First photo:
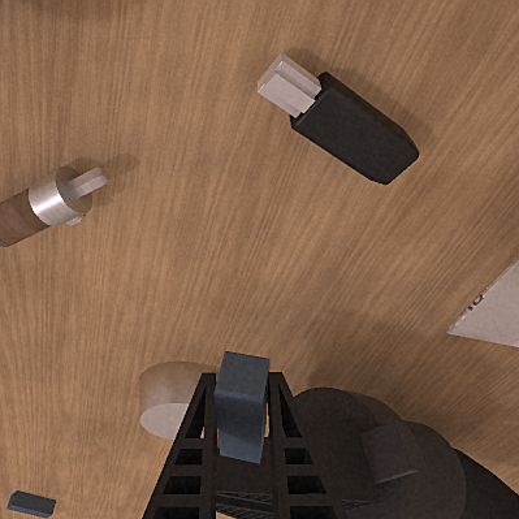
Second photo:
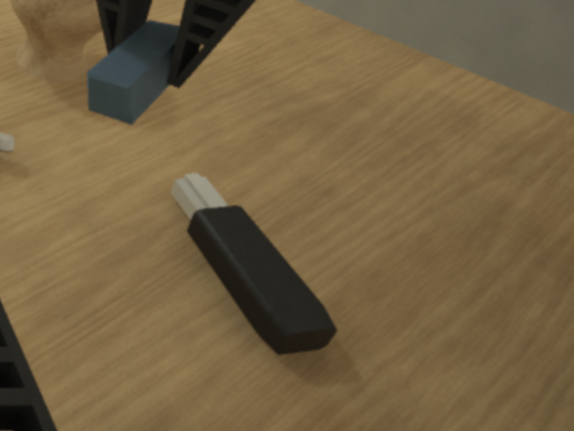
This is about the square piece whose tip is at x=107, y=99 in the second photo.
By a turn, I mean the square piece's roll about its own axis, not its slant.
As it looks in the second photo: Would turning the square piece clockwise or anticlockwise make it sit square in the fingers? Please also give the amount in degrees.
clockwise, 12°

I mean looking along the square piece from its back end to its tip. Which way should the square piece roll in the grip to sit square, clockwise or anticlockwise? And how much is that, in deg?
anticlockwise, 12°

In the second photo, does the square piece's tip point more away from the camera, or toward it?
toward
